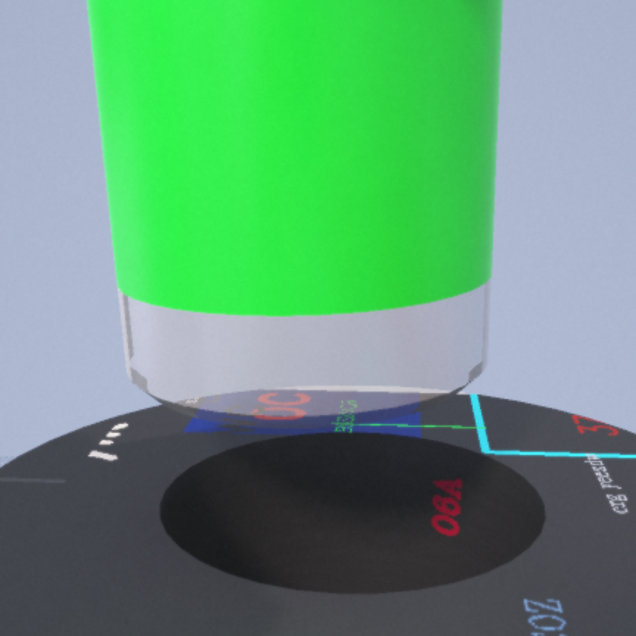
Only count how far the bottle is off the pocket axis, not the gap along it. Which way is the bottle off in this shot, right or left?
It's off to the left.
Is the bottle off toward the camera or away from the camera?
away from the camera
